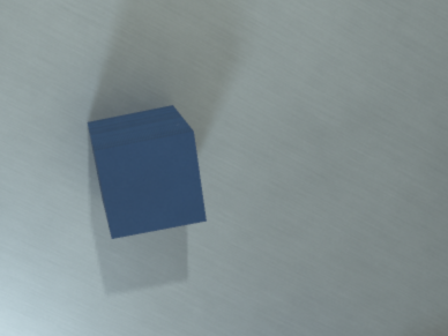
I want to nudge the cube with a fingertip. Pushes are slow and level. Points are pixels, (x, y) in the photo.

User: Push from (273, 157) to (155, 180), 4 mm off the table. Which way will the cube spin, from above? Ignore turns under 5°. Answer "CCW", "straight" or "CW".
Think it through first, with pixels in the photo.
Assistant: In the photo, it goes mostly left.
The center of mass is at (143, 169). Projected to the push's height, it's at (138, 157).
The push's line passes below the center of mass.
Pushing left, below the center of mass, turns it clockwise.
Answer: CW
